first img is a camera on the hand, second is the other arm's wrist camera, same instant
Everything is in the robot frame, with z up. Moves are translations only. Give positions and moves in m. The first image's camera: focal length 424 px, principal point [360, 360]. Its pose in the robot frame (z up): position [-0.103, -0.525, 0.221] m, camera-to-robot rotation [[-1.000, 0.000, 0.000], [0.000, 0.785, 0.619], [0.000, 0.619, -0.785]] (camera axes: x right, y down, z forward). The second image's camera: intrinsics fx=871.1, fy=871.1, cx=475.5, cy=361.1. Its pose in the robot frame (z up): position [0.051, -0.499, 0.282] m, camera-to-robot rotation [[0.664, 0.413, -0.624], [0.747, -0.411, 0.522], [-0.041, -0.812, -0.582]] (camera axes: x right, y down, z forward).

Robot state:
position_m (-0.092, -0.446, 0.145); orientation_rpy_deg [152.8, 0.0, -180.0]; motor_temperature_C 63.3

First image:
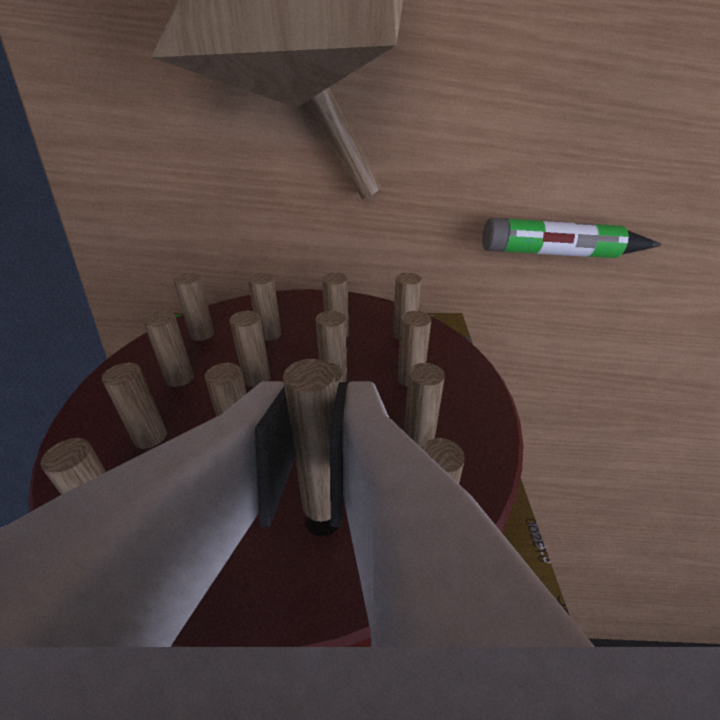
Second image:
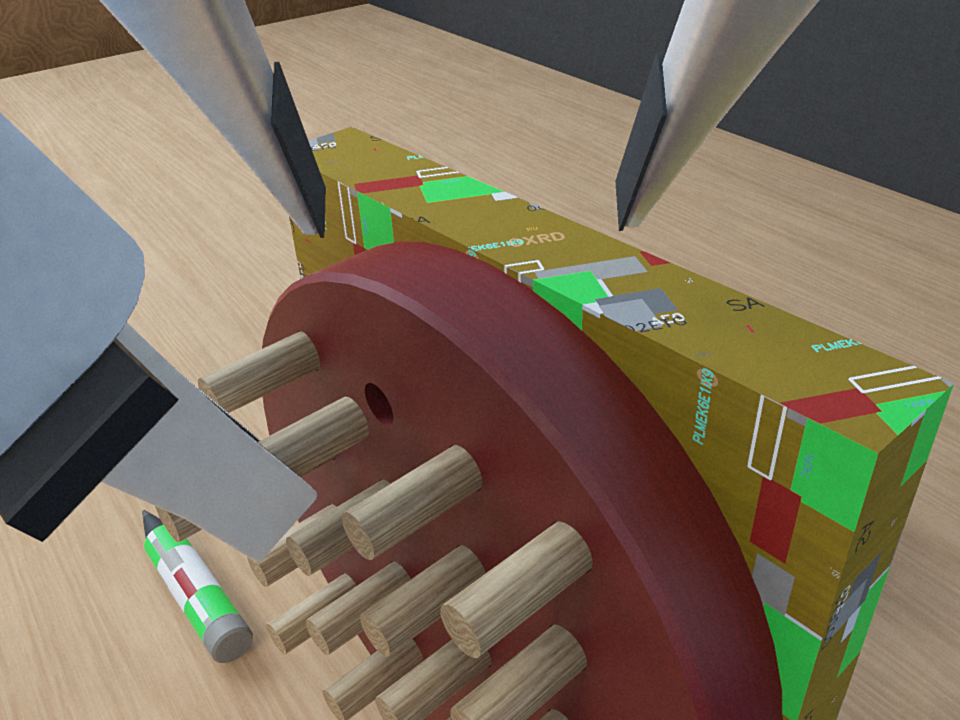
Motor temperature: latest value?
63.3 C
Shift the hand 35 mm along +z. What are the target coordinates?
(-0.092, -0.446, 0.180)
